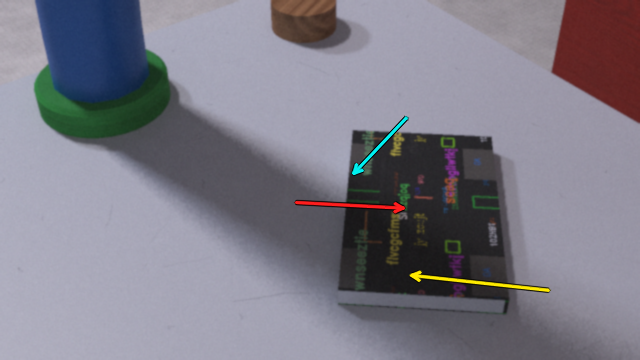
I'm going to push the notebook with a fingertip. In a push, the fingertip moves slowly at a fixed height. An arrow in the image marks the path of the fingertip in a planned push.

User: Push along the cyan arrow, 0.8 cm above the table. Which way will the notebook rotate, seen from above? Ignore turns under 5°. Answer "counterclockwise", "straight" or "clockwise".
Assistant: counterclockwise
